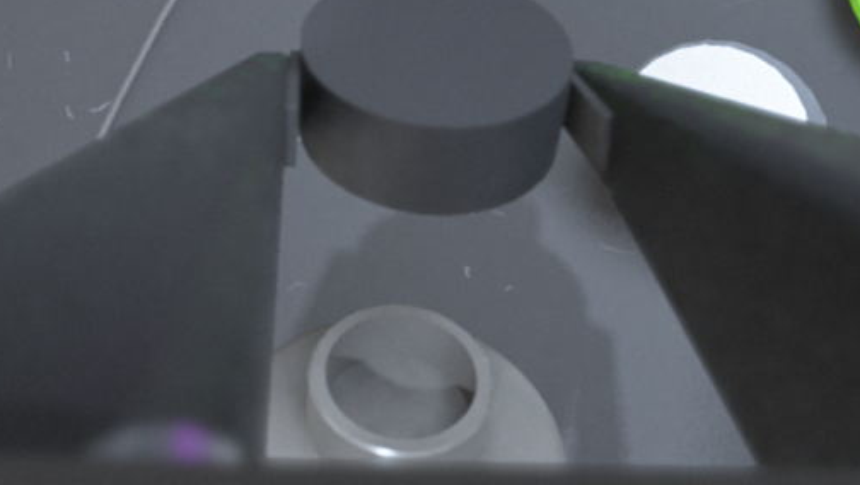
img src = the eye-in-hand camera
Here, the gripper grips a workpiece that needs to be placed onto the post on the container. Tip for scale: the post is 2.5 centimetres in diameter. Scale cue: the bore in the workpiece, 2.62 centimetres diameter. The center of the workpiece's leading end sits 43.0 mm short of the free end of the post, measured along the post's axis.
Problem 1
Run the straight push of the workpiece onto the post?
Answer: Yes. It's lined up and straight, so push it straight on.
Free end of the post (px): (401,373)
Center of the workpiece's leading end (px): (427,127)
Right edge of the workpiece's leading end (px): (557,141)
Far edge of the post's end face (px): (407,305)
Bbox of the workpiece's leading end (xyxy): [298, 51, 557, 217]
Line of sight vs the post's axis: 39 degrees
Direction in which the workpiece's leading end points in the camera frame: [-0.04, 0.84, 0.55]
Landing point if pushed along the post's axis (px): (401,374)
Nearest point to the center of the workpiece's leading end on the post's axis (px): (426,125)
